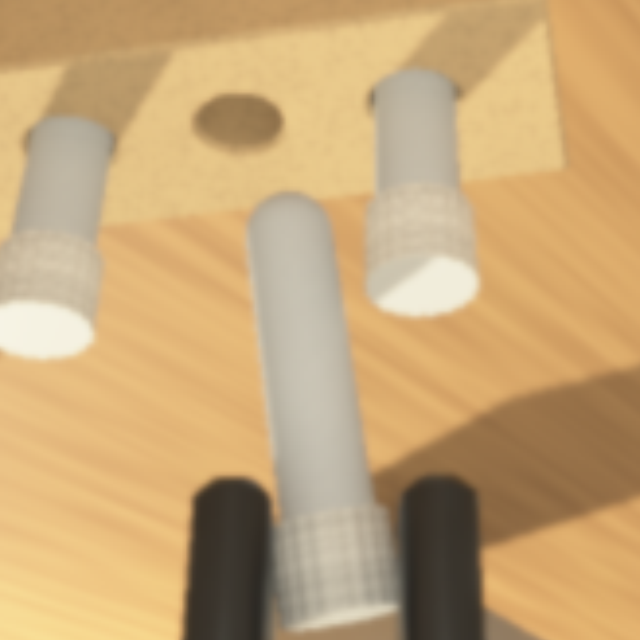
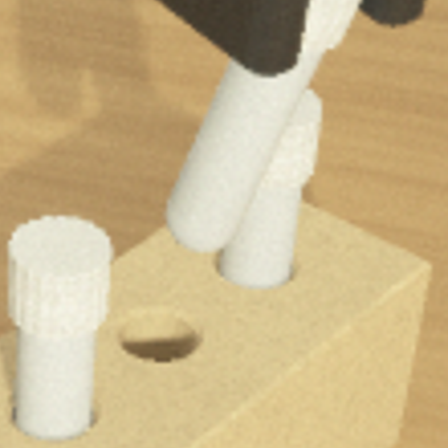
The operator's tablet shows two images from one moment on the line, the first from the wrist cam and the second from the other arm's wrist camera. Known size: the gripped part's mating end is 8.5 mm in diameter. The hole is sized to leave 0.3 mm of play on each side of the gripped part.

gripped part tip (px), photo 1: [283, 195]
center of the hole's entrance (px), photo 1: [240, 124]
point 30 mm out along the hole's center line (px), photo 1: [220, 384]
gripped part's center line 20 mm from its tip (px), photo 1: [310, 392]
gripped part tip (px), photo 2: [191, 242]
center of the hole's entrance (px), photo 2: [158, 333]
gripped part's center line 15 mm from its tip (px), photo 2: [237, 141]
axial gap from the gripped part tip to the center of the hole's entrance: 10.1 mm
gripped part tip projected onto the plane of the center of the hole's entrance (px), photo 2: [184, 312]
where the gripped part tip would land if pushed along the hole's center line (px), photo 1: [287, 117]
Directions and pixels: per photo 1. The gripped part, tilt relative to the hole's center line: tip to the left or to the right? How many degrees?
10.0° left
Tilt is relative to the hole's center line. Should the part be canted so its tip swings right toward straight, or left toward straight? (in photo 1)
Right
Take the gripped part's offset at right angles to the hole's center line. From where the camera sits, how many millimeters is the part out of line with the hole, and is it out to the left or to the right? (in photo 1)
4.8 mm, to the right
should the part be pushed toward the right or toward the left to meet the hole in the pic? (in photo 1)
toward the left
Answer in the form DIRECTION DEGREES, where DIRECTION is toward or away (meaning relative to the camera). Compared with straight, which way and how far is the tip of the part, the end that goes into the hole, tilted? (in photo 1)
toward 12.2
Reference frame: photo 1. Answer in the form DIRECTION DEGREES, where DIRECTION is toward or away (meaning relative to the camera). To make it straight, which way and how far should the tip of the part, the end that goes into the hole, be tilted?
away 12.2
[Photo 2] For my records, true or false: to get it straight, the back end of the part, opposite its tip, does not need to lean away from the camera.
False
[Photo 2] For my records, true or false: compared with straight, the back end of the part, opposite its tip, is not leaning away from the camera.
True
